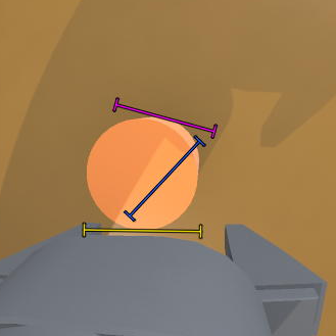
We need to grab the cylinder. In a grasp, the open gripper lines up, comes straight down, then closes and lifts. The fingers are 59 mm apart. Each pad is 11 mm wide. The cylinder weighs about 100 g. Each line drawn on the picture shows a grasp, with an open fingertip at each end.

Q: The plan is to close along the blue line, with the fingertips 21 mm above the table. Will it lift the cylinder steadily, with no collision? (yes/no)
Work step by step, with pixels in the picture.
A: Open fingertips: (129, 216) and (199, 141)
Way in: clear.
The fingers overlap it by 27 mm from their tips.
Width at the pads: 53 mm
Once gripped, the pads press on it about 10° from head-on.
Weight: about 100 g
Center of mass: (148, 167), 10 mm horizontally from the middle of where it's gripped
The pads can hold that.
Answer: yes
